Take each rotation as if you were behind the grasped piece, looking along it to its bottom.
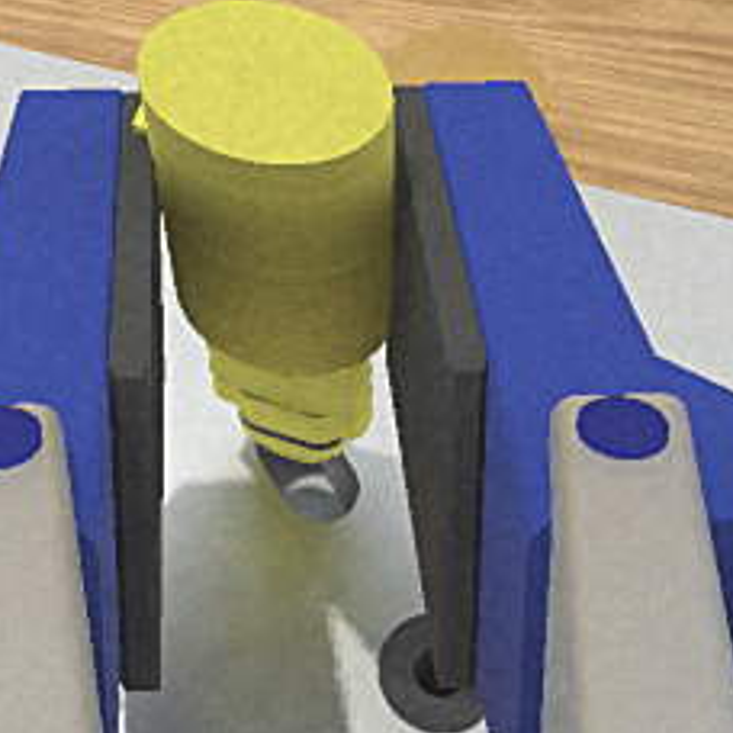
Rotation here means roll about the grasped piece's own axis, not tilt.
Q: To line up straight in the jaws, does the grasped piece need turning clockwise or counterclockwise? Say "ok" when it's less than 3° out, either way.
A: Counterclockwise
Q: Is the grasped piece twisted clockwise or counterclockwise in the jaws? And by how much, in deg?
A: Clockwise, 21°
